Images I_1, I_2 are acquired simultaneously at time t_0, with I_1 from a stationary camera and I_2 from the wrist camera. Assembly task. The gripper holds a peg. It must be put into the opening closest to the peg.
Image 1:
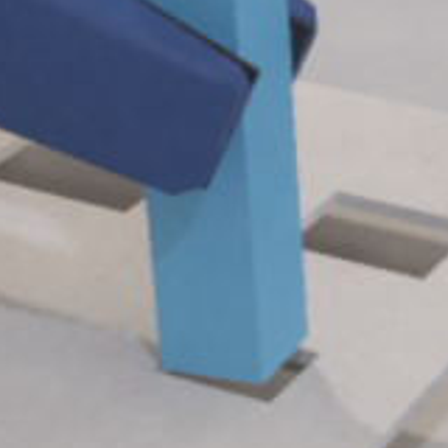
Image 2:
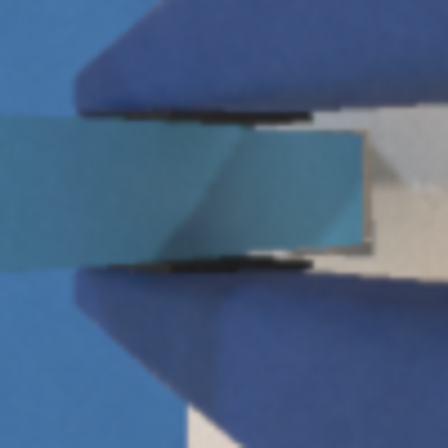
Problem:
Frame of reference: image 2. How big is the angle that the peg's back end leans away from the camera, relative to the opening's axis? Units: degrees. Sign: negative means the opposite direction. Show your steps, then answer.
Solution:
If it were straight, the peg would be seen about 34° from end-on
It's seen about 27° from end-on
Its back end leans 34 - 27 = 7° nearer to the camera, so its tip points further from the camera
Final answer: -7
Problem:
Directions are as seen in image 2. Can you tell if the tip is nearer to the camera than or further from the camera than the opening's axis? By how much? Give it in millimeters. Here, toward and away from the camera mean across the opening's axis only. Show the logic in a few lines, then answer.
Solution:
Image 2: tip at (314, 188), opening at (319, 192)
Image 1: tip at (235, 352), opening at (237, 361)
Let g be the gap along the axis, d the offset away from image 2's camera, and s the offset downward in image 2
s ≈ -0.4 mm
In image 2 it looks 0.5 mm out along the axis: 0.56 g + 0.83 d = 0.5
In image 1 it looks 0.8 mm out along the axis: 0.89 g - 0.14 d + 0.43 s = 0.8
Solving: g = 1.1 mm, d = -0.1 mm
Final answer: Nearer, 0.1 mm
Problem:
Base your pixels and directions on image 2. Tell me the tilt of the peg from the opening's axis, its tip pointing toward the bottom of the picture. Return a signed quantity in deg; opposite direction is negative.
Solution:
+2
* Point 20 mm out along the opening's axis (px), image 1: (252, 163)
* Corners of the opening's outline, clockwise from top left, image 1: (152, 369), (208, 322), (320, 352), (268, 402)
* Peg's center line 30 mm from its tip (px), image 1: (211, 47)
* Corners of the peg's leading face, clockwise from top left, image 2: (267, 135), (362, 133), (362, 244), (267, 241)
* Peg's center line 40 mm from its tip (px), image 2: (70, 191)
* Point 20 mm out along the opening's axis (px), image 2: (191, 207)
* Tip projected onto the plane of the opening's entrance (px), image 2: (320, 188)
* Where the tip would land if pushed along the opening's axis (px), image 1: (234, 362)
